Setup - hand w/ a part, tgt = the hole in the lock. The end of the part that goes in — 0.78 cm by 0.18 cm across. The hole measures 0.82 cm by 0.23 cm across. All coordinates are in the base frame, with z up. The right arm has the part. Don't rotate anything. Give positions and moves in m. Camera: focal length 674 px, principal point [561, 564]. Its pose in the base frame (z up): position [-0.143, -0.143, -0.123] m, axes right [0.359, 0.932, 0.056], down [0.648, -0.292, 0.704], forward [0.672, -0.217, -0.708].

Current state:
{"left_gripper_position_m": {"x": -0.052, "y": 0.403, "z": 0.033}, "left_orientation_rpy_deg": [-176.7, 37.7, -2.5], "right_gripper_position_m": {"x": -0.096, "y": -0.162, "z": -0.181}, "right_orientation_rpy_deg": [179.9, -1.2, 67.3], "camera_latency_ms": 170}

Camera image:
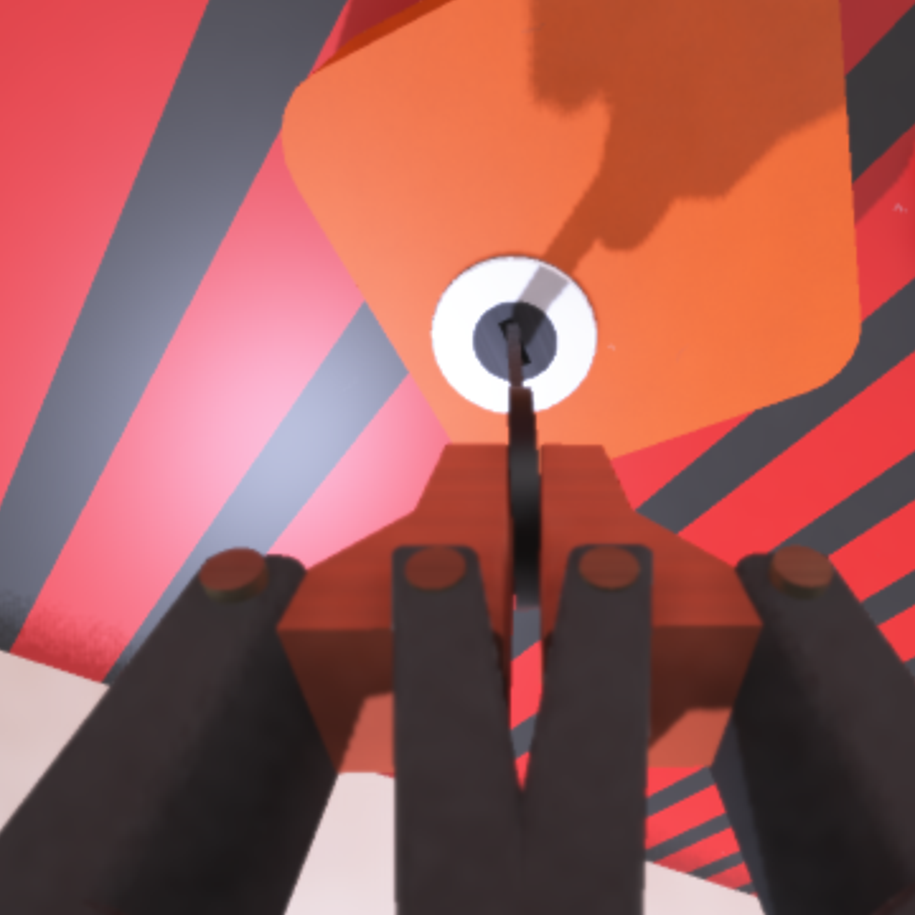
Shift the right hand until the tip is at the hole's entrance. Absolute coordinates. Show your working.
Now at {"x": -0.096, "y": -0.162, "z": -0.181}
Move by {"x": 0.001, "y": 0.000, "z": 0.000}
x: -0.096 + 0.001 = -0.095
y: -0.162 + 0.000 = -0.162
z: -0.181 + 0.000 = -0.181
Final answer: {"x": -0.095, "y": -0.162, "z": -0.181}

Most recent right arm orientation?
[179.9, -1.2, 67.3]
